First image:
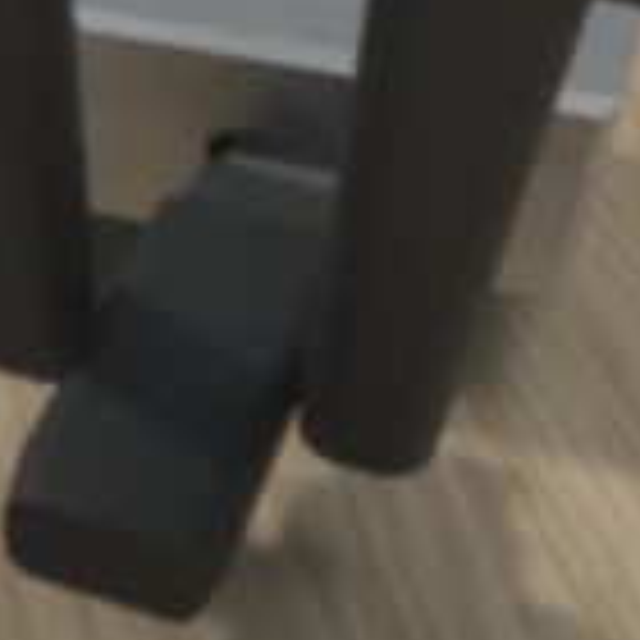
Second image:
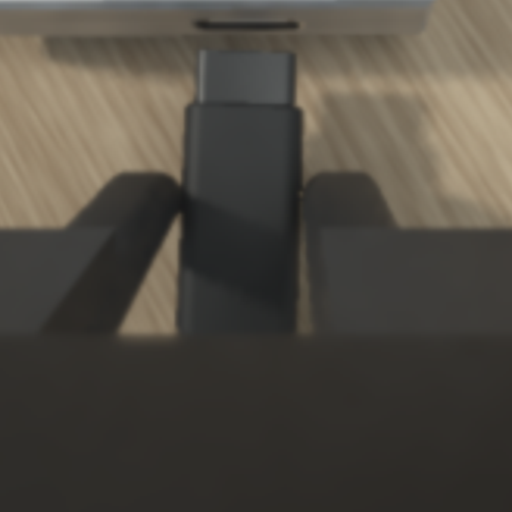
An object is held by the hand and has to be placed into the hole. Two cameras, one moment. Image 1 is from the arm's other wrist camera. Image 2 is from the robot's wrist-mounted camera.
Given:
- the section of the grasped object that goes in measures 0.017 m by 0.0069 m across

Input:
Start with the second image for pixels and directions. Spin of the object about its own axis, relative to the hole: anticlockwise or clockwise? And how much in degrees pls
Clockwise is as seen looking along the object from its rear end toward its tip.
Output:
clockwise, 4 degrees
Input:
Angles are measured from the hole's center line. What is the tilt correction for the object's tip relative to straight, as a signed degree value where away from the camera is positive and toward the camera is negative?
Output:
+2°
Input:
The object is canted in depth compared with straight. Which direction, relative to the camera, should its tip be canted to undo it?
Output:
Away from the camera
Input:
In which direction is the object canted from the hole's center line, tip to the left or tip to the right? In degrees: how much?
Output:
right, 1 degree
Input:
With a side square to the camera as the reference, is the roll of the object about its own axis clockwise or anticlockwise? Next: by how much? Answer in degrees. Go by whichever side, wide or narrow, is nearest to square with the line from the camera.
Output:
anticlockwise, 3 degrees
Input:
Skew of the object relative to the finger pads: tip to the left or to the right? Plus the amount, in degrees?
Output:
right, 2 degrees
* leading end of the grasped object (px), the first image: (274, 205)
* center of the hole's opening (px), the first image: (286, 178)
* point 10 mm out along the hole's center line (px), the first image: (260, 233)
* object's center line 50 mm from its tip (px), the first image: (103, 559)
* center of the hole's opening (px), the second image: (247, 24)
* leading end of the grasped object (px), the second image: (247, 53)
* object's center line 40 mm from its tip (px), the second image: (238, 295)
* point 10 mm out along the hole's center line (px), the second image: (246, 83)
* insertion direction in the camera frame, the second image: [0.01, -0.99, 0.16]
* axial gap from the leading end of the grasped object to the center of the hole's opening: 5 mm
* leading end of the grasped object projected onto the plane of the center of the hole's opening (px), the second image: (247, 24)
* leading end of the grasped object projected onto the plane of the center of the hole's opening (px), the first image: (286, 178)
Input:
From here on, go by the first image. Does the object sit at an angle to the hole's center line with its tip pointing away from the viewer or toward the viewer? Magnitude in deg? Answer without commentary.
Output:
toward, 2 degrees
